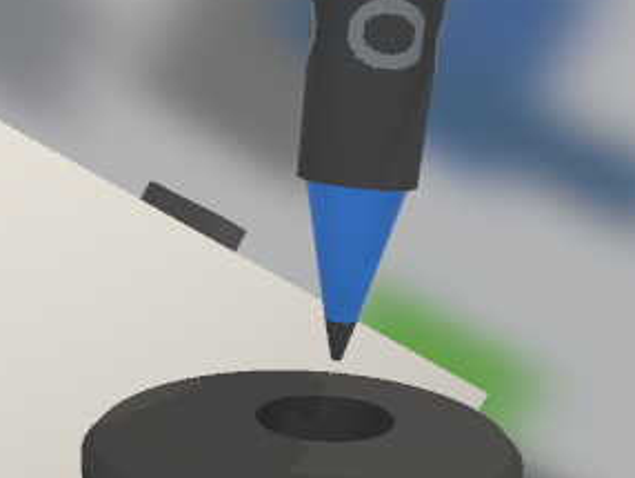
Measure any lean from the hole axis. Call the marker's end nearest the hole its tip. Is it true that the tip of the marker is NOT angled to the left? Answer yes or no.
no

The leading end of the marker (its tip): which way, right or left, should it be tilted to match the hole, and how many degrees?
Right, 3.3°

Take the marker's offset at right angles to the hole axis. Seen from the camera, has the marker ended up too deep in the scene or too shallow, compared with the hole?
Too deep

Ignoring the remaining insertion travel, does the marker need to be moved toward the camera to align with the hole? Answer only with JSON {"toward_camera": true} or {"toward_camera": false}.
{"toward_camera": true}

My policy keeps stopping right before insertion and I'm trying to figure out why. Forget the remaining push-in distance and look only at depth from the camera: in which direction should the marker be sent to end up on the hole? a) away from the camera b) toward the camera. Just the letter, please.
b

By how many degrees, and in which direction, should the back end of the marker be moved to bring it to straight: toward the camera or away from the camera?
6.6°, away from the camera

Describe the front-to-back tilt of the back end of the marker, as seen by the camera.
Leaning toward the camera

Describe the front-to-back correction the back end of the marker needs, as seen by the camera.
Leaning away from the camera

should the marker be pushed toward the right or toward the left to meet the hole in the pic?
toward the left

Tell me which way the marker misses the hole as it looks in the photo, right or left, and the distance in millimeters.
Right, 1 millimeter
